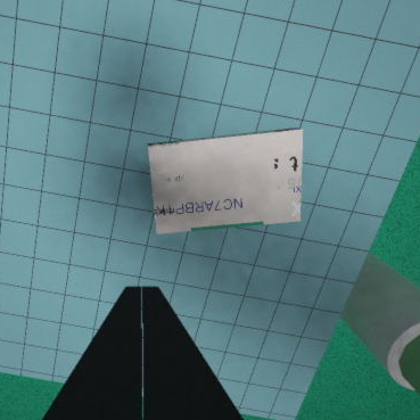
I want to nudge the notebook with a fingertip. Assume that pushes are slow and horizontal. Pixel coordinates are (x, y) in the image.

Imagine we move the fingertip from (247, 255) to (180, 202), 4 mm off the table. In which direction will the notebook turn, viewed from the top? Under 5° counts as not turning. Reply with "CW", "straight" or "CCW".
CW
